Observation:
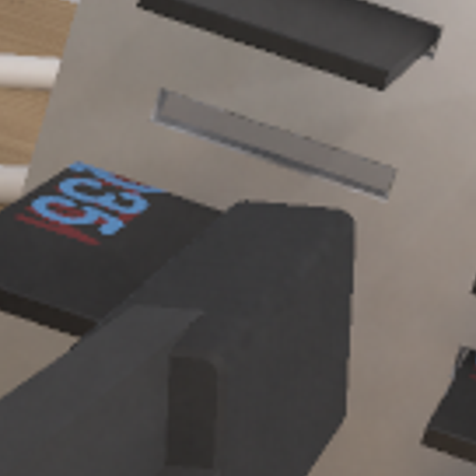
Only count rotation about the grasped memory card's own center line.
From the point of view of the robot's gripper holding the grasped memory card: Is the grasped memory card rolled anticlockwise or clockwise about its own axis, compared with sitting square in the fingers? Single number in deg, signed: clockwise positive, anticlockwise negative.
14
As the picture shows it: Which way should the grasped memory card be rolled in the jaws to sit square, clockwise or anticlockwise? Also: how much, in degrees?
Anticlockwise, 14°
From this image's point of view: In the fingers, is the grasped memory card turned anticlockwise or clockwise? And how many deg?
Clockwise, 14°
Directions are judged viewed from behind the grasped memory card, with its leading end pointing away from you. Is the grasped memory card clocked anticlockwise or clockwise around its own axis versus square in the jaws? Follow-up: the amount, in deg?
Clockwise, 14°
